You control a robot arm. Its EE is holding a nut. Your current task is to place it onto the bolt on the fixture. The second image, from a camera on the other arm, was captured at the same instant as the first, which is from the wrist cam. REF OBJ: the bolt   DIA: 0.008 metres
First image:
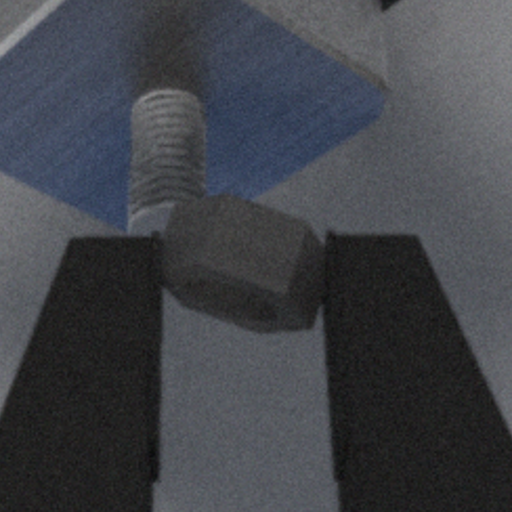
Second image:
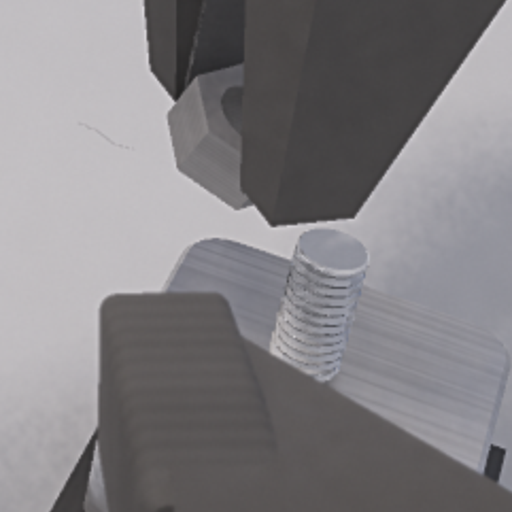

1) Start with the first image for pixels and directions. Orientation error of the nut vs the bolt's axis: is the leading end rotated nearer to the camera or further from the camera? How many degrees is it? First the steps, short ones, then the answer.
If it were straight, the nut would be seen about 56° from end-on
It's seen about 69° from end-on
Its rear end leans 69 - 56 = 13° further from the camera, so its leading end points nearer to the camera
Answer: nearer, 13 degrees
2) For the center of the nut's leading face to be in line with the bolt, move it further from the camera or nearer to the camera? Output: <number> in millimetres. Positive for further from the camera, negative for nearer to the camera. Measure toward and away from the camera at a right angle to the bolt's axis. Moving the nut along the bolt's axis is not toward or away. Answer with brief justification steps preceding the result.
The first image: leading end at (255, 230), bolt at (167, 231)
The second image: leading end at (222, 156), bolt at (333, 248)
Let g be the gap along the axis, d the offset away from the first image's camera, and s the offset to the right in the first image
s ≈ 8.1 mm
In the first image it looks -0.2 mm out along the axis: 0.83 g + 0.56 d - 0.02 s = -0.2
In the second image it looks -13.4 mm across the axis (right is positive): 0.79 d - 0.61 s = -13.4
Solving: g = 7.2 mm, d = -10.7 mm
Answer: 10.7
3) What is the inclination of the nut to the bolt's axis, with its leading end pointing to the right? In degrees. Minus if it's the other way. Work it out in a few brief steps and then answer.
Leading end at (255, 230)
10 mm back along its center line: (219, 335)
If it were straight, that would be at (258, 330)
The difference has a component of 38.5 px to the left
At about 11.96 px/mm, that's 38.5 / 11.96 = 3.2 mm
Its rear end leans asin(3.2 / 10) = 19° that way, so its leading end points to the right
Answer: 19
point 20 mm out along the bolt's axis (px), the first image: (164, 418)
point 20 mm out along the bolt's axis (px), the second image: (377, 88)
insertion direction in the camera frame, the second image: [-0.12, 0.87, 0.47]
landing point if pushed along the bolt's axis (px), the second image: (209, 213)
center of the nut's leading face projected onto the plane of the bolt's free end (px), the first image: (252, 163)
